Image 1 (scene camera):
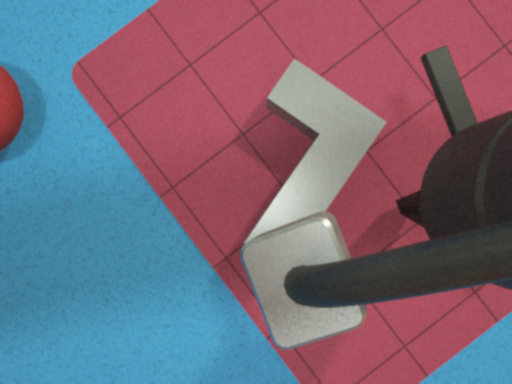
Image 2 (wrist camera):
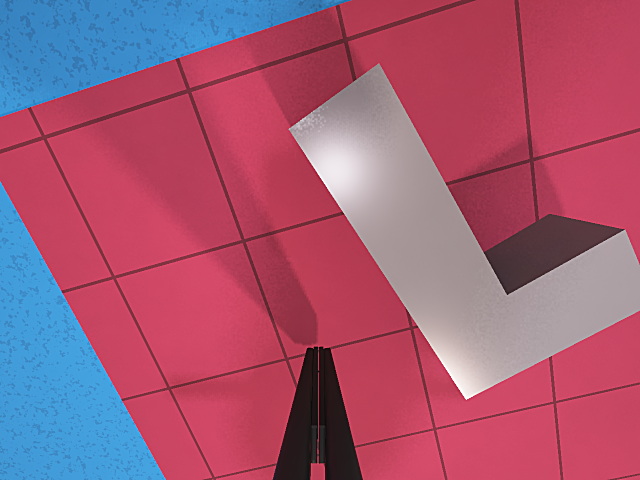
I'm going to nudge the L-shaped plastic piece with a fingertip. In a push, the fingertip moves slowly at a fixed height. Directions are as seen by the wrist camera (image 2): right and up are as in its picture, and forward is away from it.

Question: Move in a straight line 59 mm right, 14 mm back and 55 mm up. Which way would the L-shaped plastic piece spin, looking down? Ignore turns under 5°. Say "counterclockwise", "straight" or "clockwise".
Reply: counterclockwise

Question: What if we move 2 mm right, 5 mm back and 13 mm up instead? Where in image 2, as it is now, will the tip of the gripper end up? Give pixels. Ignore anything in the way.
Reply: (323, 331)

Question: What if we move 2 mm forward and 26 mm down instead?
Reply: (318, 420)

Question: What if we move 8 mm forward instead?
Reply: (318, 352)

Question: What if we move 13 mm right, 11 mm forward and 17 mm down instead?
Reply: (348, 389)

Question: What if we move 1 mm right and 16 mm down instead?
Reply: (319, 399)

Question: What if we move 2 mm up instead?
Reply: (318, 354)
